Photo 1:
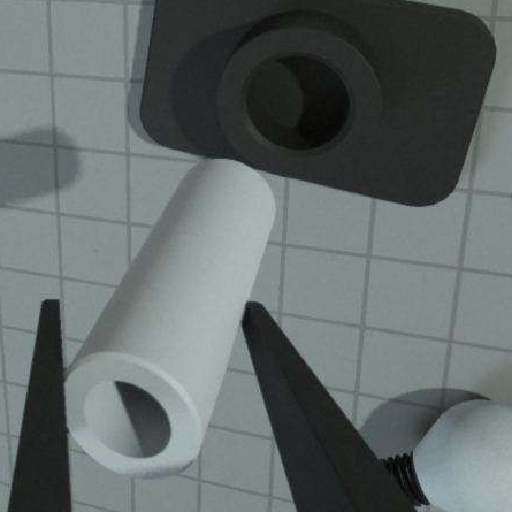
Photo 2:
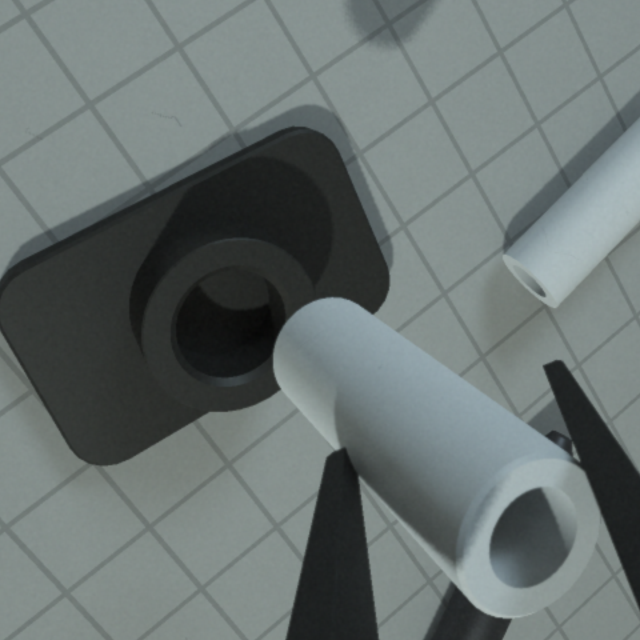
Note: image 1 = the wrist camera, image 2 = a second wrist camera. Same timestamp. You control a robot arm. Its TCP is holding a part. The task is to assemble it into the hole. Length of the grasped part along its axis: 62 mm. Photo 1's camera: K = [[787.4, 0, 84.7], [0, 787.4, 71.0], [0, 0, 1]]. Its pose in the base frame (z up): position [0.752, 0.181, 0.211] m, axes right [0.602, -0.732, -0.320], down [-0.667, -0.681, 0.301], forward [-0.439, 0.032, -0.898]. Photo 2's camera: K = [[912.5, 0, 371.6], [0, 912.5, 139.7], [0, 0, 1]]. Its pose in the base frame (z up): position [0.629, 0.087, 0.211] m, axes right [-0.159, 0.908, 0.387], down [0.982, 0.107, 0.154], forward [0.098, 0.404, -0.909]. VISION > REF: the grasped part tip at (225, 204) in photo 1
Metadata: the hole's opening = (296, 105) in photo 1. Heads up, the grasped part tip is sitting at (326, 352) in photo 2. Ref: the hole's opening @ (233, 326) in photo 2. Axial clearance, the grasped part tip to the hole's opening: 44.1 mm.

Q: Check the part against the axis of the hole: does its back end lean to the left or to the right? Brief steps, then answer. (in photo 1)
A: Tip at (225, 204)
50 mm back along its center line: (153, 361)
If it were straight, that would be at (168, 363)
The difference has a component of 15.5 px to the left
At about 7.17 px/mm, that's 15.5 / 7.17 = 2.2 mm
Its back end leans asin(2.2 / 50) = 3° that way, so its tip points to the right
=> Left
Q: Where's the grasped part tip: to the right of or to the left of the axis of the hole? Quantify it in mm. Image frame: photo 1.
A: Left, 8.5 mm
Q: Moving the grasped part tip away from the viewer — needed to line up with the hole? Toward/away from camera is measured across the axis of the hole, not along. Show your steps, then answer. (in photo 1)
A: Photo 1: tip at (225, 204), hole at (296, 105)
Photo 2: tip at (326, 352), hole at (233, 326)
Let g be the gap along the axis, d the offset away from photo 1's camera, and s the offset to the right in photo 1
s ≈ -8.5 mm
In photo 1 it looks 22.2 mm out along the axis: 0.35 g + 0.94 d + 0.06 s = 22.2
In photo 2 it looks 13.4 mm out along the axis: 0.42 g - 0.88 d - 0.2 s = 13.4
Solving: g = 44.1 mm, d = 7.7 mm
=> No
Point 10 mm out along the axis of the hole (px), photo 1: (292, 120)
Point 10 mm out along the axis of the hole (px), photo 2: (245, 342)
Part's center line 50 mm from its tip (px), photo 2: (477, 487)
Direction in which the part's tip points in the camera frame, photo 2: [-0.42, -0.12, 0.90]
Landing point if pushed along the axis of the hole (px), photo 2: (257, 278)
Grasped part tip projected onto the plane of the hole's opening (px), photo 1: (253, 124)
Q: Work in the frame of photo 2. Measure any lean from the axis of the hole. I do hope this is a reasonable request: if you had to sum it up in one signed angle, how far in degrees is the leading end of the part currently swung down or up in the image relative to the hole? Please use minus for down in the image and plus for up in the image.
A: -2°
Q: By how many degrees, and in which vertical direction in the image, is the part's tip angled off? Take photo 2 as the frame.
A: 2° down
